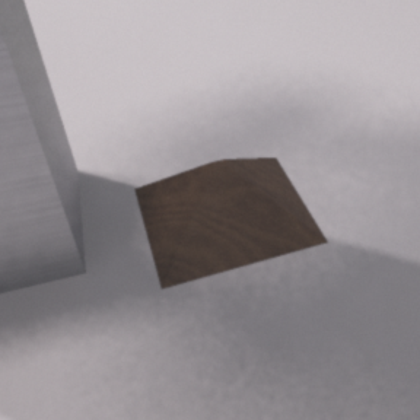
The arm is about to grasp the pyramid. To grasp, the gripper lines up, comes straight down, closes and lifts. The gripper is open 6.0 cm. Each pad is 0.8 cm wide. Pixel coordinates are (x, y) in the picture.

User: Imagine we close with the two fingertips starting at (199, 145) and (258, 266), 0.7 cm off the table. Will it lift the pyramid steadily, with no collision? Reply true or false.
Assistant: false
